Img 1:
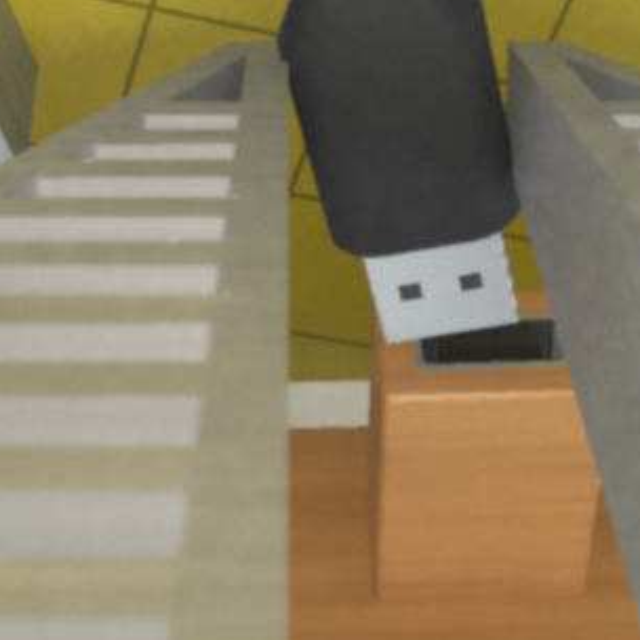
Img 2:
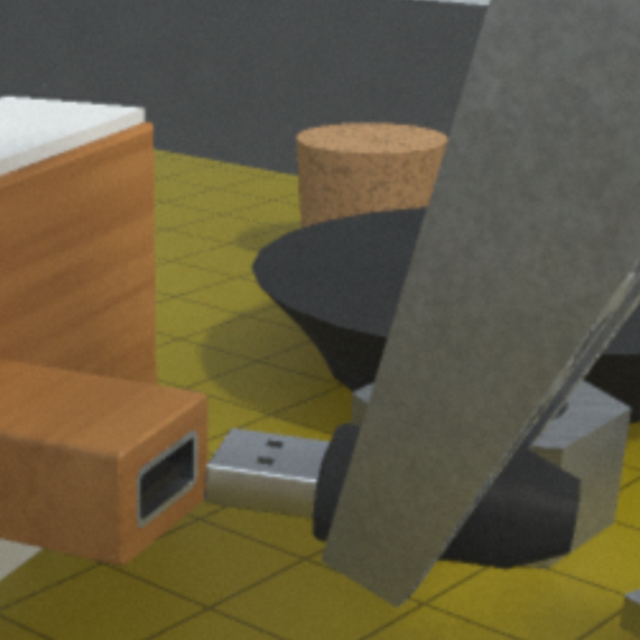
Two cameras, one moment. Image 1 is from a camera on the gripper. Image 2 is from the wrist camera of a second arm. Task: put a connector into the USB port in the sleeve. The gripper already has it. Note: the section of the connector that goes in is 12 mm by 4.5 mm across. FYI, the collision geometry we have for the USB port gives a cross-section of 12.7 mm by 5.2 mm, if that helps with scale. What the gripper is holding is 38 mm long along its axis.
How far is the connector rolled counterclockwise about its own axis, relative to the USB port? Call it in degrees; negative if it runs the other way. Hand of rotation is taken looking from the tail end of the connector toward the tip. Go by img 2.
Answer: -2
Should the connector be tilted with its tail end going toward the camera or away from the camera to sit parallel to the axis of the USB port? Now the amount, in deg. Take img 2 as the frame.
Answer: 13° toward
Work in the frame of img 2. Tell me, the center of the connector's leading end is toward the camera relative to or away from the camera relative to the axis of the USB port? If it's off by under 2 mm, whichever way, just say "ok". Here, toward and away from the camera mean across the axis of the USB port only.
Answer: away
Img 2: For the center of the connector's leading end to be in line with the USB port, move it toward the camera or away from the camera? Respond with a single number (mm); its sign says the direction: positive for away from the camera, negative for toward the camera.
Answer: -3.2
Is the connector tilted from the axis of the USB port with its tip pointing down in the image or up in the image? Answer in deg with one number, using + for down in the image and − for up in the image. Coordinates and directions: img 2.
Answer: 2
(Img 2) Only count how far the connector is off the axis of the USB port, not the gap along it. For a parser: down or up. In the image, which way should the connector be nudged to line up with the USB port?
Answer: down
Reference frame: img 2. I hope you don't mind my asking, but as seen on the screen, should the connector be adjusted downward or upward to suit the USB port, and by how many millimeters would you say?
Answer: Downward, 2.4 mm
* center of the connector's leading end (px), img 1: [450, 317]
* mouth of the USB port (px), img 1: [490, 341]
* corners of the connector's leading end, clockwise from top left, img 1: [383, 311], [514, 289], [519, 323], [385, 345]
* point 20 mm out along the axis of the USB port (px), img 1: [505, 173]
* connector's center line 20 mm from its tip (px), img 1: [408, 141]
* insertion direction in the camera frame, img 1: [0.00, 0.81, 0.59]
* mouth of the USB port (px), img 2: [167, 478]
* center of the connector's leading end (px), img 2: [217, 464]
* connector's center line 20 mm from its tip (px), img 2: [400, 491]
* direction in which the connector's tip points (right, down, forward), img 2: [-0.97, -0.16, 0.20]
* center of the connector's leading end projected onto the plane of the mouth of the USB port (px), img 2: [184, 458]
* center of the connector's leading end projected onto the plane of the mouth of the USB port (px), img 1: [448, 349]
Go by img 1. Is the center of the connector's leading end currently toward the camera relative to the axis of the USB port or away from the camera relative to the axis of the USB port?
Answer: toward
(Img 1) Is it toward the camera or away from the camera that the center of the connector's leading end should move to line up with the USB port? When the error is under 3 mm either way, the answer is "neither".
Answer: neither
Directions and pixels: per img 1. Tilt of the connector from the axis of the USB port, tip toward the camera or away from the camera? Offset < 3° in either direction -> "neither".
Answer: neither
